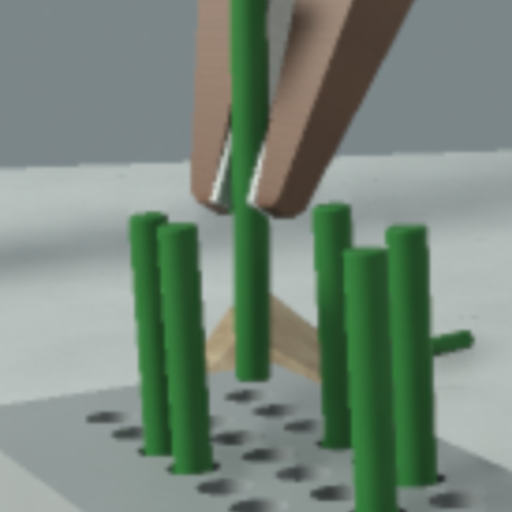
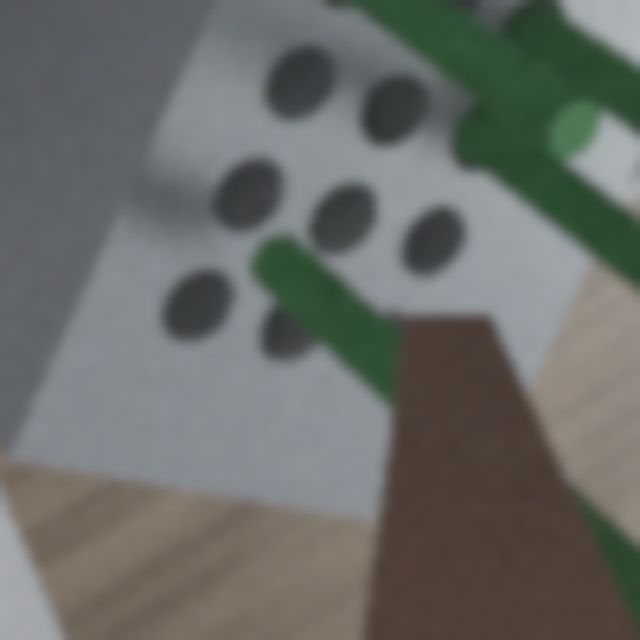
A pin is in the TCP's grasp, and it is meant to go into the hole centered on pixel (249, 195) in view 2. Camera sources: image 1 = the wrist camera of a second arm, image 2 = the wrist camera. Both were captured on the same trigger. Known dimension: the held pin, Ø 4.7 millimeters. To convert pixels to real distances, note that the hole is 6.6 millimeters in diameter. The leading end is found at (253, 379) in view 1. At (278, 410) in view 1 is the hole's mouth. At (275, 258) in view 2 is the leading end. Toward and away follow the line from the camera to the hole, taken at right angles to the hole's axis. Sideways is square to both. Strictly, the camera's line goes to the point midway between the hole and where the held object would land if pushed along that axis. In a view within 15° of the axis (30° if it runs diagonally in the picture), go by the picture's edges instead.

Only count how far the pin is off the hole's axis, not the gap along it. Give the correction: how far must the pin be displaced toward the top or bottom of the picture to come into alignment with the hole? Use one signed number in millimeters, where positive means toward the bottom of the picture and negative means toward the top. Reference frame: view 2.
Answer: -2.2 mm
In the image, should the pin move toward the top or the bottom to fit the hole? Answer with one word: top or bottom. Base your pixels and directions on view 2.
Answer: top
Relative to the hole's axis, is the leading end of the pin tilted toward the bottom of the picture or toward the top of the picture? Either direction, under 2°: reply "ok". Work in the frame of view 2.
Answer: ok
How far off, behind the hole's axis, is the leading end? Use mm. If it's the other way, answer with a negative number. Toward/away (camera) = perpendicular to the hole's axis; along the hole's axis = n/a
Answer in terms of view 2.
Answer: +3.0
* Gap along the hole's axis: 3.8 mm
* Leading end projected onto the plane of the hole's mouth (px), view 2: (251, 236)
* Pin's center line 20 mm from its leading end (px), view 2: (410, 383)
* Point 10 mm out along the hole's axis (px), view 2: (314, 255)
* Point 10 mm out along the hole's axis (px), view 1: (274, 334)
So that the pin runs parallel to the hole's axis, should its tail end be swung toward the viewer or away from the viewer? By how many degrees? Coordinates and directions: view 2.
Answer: Away, 2.6°
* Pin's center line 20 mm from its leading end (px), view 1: (251, 225)
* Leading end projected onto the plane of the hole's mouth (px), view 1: (255, 407)
